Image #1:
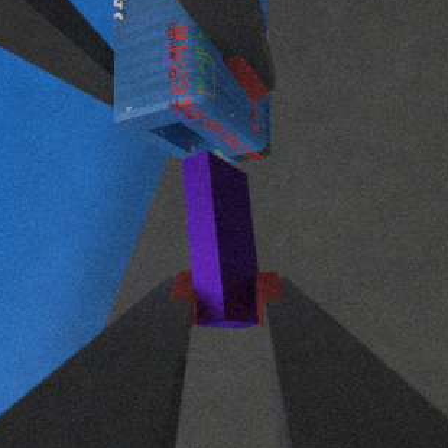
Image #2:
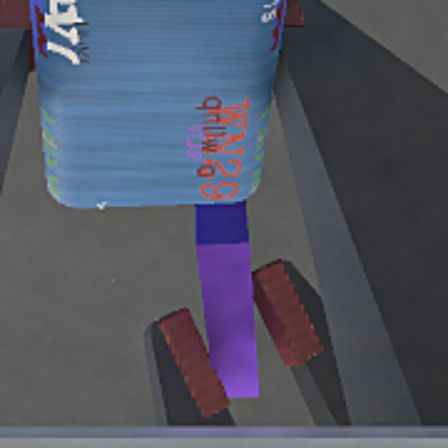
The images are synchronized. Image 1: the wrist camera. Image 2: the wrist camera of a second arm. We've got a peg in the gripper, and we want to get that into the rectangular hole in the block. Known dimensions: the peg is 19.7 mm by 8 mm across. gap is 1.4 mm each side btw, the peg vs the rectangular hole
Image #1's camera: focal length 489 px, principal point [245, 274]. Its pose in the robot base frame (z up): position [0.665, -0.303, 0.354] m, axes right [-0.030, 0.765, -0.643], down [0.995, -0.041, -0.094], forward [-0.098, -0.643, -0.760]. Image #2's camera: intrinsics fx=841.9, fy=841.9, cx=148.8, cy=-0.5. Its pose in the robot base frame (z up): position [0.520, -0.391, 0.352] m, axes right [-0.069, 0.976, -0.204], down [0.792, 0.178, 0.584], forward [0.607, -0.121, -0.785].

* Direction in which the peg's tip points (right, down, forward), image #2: [-0.11, -0.81, -0.58]
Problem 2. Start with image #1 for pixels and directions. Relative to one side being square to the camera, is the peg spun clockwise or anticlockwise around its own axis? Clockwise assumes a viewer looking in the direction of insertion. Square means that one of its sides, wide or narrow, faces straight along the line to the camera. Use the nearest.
Anticlockwise
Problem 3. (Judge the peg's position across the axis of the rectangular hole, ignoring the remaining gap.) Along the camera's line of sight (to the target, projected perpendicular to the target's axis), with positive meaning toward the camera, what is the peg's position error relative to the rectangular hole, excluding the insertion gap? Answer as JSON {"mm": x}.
{"mm": 13.8}
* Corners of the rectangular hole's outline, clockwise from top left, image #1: [147, 129], [180, 121], [219, 148], [190, 154]
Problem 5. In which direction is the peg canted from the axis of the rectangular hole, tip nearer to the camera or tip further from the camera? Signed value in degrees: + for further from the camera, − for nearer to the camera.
6
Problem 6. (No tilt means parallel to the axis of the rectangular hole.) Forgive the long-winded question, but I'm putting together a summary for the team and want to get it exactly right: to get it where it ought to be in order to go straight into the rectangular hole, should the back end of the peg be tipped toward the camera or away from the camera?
Away
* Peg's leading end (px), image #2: [219, 193]
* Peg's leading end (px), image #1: [215, 167]
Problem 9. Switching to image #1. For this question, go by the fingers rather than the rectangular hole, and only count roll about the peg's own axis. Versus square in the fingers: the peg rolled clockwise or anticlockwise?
Anticlockwise
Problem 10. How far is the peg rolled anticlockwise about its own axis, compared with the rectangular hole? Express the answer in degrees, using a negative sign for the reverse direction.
4
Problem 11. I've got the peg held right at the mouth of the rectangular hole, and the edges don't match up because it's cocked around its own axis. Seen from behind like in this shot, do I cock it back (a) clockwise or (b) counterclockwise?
a
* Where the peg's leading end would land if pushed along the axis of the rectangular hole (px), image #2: [225, 136]
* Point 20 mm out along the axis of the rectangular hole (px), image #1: [186, 205]
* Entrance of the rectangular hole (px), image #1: [185, 139]
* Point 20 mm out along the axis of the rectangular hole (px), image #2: [128, 184]
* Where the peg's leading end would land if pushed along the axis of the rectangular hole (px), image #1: [214, 120]
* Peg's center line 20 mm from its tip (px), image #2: [226, 271]
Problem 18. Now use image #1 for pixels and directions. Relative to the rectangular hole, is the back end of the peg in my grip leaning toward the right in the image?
Yes
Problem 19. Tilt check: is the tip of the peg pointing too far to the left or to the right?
left
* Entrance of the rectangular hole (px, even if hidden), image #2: [128, 101]
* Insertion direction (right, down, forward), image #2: [0.01, -0.78, -0.62]
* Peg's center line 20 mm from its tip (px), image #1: [223, 239]
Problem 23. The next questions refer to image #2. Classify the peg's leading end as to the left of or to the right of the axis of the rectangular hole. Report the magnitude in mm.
Right, 14.8 mm
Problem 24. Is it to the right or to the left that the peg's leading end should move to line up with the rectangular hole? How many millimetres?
Left, 14.8 mm
